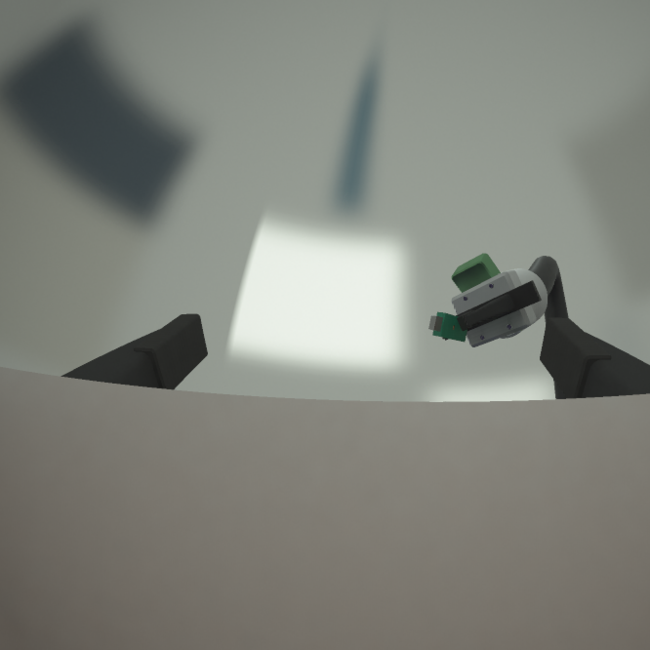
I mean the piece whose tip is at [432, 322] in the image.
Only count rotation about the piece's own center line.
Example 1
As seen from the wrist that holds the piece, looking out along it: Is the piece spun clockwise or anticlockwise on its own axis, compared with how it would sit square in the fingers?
Anticlockwise

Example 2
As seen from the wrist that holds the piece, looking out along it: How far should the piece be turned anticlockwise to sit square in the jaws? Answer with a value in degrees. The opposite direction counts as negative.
-26.3

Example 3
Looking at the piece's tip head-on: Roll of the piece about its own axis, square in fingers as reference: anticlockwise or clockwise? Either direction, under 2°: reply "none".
Clockwise

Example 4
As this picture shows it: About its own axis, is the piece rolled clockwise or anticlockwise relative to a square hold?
Clockwise
